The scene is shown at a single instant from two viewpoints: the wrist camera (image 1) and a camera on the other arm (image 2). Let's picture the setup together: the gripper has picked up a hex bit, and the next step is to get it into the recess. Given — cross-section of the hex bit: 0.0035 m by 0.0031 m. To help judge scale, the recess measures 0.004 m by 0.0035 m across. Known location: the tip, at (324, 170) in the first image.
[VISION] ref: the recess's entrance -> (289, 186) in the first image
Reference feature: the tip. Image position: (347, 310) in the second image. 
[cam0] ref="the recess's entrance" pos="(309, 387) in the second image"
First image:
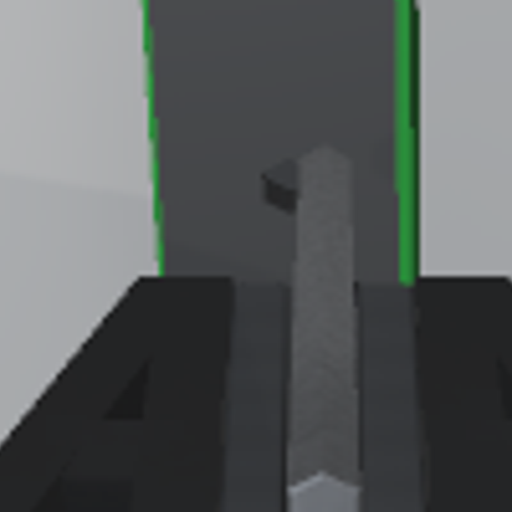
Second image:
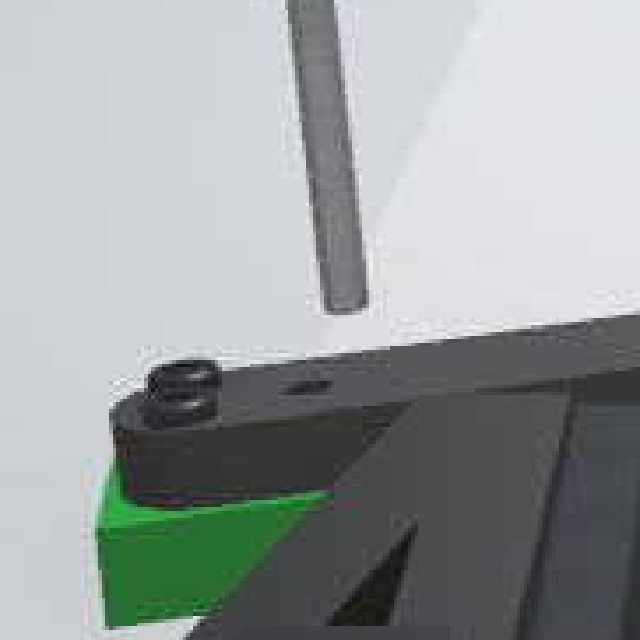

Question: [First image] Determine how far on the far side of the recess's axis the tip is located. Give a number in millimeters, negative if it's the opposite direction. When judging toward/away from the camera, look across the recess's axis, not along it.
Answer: -4

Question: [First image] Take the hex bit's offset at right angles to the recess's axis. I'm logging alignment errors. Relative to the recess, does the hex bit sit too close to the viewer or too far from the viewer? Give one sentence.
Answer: It sits too close to the viewer.

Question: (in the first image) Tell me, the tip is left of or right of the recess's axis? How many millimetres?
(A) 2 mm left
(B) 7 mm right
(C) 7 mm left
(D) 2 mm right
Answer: D

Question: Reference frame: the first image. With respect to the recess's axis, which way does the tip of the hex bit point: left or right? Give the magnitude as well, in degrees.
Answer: 0°
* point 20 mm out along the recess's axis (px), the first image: (281, 320)
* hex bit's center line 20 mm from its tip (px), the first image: (324, 311)
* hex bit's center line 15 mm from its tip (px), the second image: (324, 122)
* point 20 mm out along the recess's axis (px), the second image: (279, 140)
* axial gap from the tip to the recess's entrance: 6 mm
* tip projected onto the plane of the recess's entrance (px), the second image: (356, 389)
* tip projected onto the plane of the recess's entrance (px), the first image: (325, 134)

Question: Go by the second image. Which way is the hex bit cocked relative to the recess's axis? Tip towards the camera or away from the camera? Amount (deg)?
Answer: 0°
